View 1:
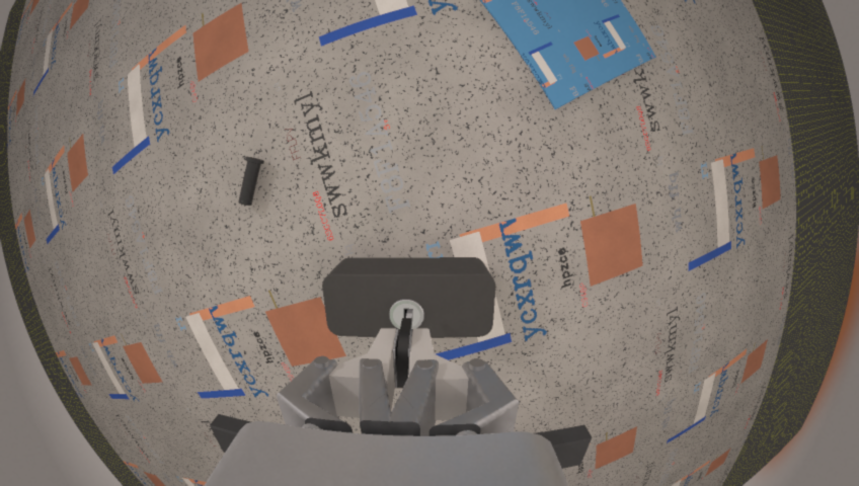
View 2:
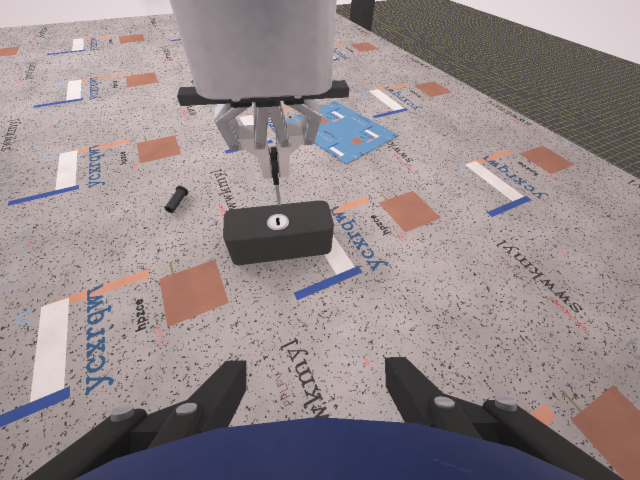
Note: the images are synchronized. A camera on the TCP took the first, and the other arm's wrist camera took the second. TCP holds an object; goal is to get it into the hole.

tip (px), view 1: (410, 311)
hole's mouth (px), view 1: (406, 315)
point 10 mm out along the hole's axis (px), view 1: (405, 324)
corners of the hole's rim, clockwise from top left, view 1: (403, 308), (409, 308), (409, 323), (404, 323)
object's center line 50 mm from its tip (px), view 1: (402, 370)
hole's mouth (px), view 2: (277, 221)
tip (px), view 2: (279, 204)
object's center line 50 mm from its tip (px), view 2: (273, 152)
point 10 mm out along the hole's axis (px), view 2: (276, 213)
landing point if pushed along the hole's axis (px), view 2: (280, 214)
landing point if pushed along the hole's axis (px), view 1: (411, 301)

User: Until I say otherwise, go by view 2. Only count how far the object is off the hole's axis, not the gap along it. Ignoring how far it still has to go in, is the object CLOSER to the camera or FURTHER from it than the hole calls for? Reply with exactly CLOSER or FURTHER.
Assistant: FURTHER

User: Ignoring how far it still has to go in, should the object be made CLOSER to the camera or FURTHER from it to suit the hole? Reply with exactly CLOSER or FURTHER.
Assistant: CLOSER

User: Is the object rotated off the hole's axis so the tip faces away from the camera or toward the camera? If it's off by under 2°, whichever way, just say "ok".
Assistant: ok
